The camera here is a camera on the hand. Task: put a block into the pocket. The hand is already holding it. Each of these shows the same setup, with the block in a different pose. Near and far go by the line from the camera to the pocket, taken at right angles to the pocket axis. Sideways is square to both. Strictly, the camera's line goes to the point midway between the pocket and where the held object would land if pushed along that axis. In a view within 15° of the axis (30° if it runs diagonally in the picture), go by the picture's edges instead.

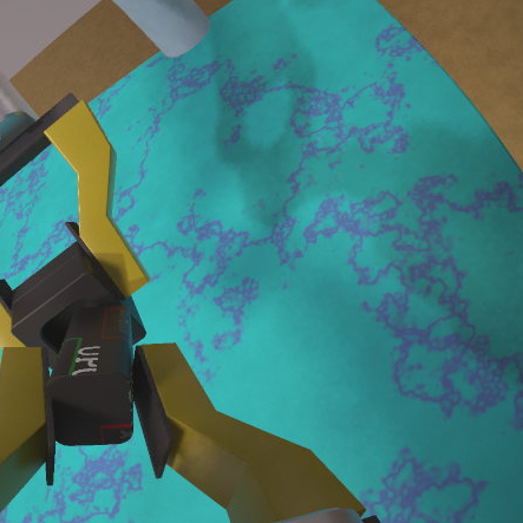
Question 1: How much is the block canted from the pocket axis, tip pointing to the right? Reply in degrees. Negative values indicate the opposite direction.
9

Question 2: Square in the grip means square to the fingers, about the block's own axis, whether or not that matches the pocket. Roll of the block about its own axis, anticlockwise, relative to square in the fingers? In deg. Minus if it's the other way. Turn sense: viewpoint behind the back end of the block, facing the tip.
8
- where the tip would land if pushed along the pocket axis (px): (99, 320)
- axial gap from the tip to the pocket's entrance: 7.1 mm

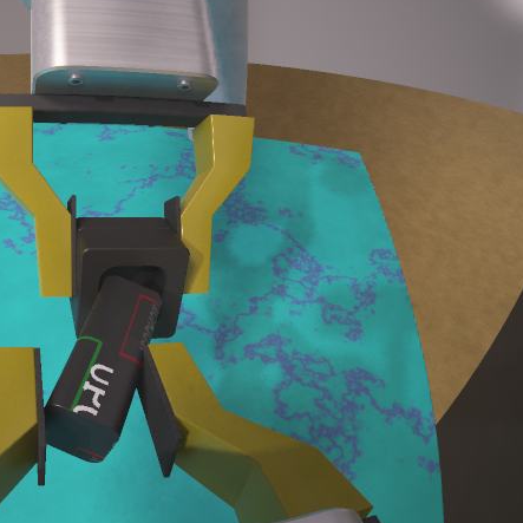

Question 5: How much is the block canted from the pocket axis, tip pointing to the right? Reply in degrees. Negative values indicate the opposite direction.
26

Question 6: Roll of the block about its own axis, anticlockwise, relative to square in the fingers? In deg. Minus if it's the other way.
-12
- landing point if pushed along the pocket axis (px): (123, 296)
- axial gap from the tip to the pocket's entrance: 4.7 mm

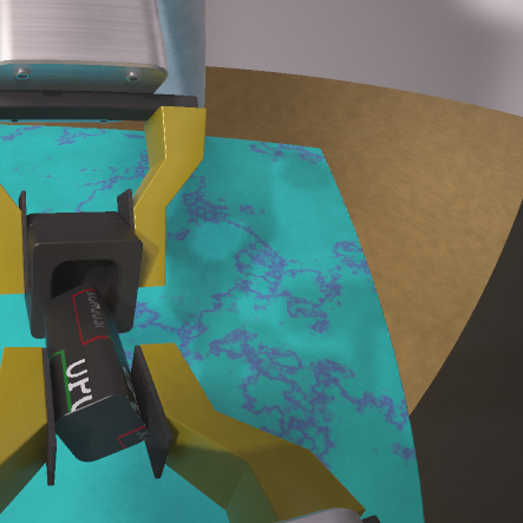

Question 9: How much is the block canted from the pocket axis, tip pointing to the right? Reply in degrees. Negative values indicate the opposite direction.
4

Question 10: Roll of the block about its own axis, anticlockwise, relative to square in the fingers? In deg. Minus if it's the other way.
29
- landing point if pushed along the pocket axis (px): (76, 309)
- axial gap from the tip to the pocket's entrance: 2.7 mm

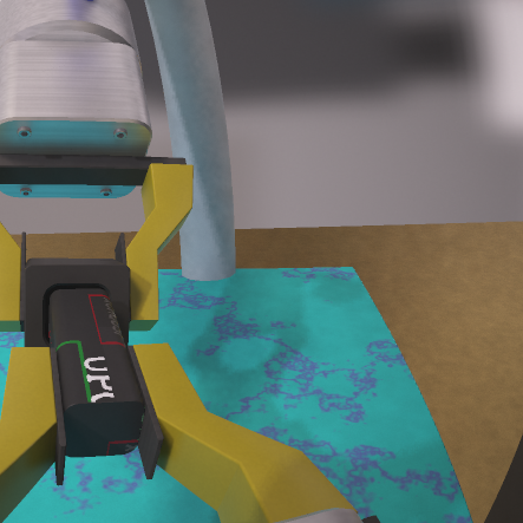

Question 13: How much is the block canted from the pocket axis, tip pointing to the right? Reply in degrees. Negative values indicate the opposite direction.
-2

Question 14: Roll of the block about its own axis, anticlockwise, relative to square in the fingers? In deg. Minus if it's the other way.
0
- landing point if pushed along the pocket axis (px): (77, 311)

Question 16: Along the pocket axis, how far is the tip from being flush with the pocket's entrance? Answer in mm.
Can't tell exactly when looking along the axis: probably 0 to 8 mm. A look from the side would settle it.

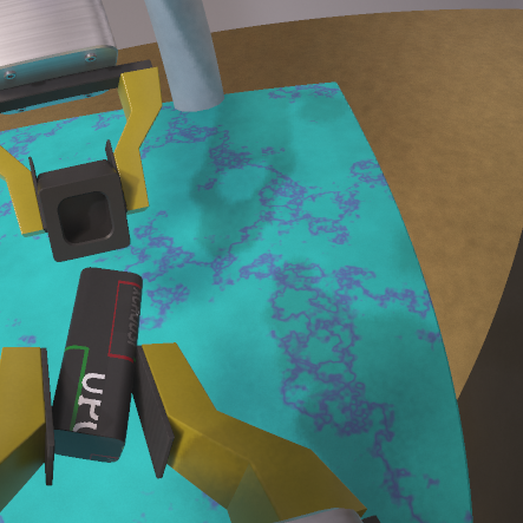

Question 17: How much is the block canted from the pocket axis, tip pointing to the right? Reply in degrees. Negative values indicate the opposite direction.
21

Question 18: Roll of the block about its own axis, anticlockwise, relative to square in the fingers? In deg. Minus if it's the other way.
3
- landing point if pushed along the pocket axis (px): (84, 218)
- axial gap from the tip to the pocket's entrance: 58.5 mm

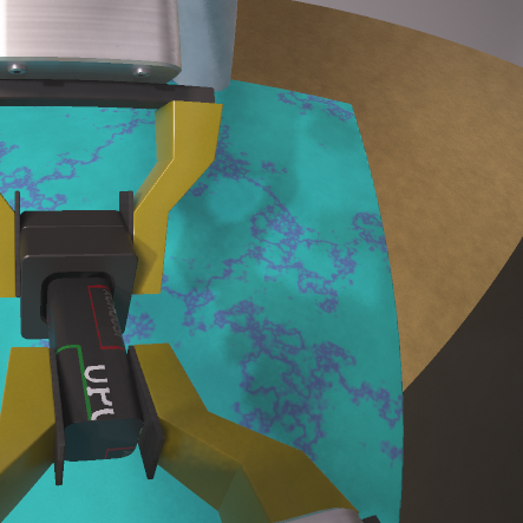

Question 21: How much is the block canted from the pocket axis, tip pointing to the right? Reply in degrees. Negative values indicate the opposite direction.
0

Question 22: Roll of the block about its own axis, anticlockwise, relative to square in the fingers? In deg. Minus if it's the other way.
0
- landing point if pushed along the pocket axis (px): (77, 300)
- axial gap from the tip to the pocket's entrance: 0.2 mm
